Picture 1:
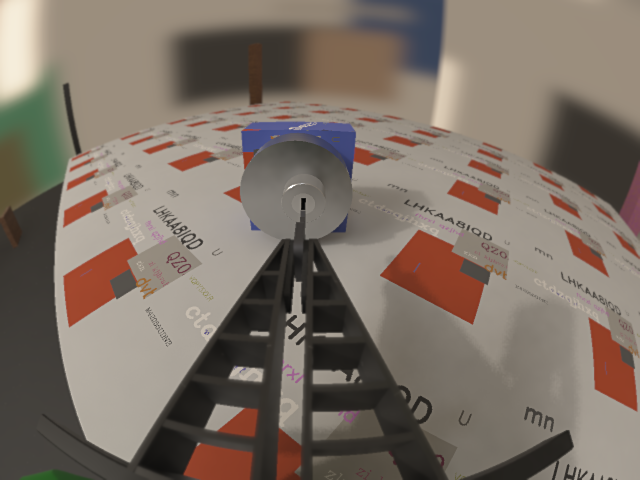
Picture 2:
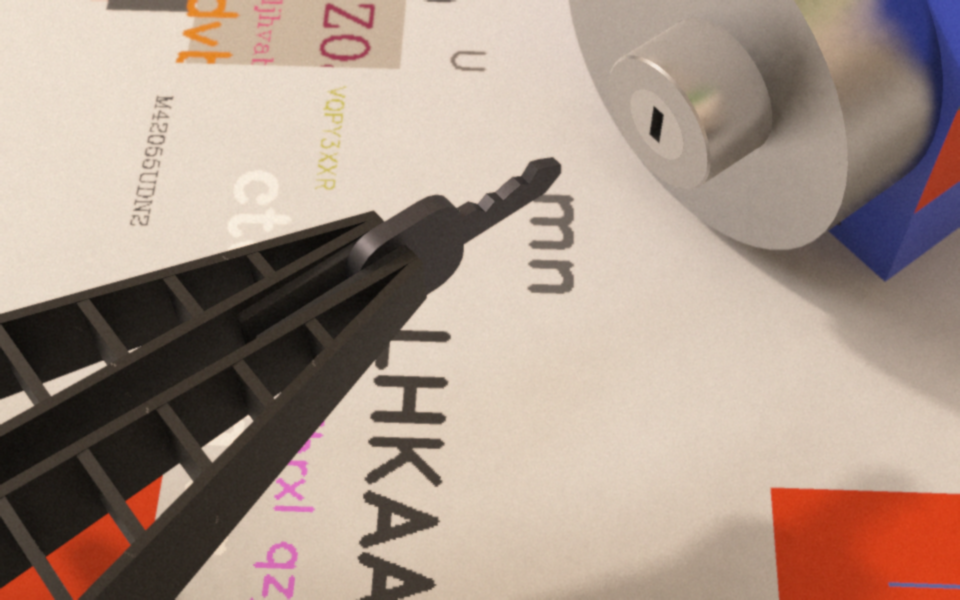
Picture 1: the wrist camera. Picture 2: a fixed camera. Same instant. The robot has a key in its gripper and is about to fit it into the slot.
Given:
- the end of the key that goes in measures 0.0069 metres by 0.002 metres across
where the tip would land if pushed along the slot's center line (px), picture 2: [665, 97]
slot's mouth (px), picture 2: [656, 124]
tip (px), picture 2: [557, 165]
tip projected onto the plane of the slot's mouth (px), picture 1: [305, 191]
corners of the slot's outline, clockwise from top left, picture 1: [301, 197], [305, 198], [305, 209], [301, 209]
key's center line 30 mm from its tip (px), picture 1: [300, 254]
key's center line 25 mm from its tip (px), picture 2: [426, 247]
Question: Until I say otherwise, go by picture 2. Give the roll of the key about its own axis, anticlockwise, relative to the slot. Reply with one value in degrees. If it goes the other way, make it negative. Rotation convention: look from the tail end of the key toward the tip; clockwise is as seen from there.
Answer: +2
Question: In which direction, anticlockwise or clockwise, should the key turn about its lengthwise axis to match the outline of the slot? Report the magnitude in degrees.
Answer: clockwise, 2 degrees
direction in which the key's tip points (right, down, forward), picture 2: [0.79, -0.52, 0.33]
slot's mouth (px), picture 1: [303, 204]
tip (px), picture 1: [303, 212]
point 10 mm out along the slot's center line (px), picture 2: [610, 154]
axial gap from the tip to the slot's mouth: 22 mm
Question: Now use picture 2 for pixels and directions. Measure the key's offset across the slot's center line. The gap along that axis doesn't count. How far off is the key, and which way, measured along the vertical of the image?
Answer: 3 mm toward the top
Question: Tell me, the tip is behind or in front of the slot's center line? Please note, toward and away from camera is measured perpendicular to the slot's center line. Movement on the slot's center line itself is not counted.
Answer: in front
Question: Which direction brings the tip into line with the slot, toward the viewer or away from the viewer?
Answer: away
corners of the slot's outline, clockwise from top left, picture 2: [653, 105], [664, 114], [659, 143], [649, 134]
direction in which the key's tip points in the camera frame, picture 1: [0.00, -0.60, 0.80]
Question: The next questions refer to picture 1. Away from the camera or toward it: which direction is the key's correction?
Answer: Away from the camera.
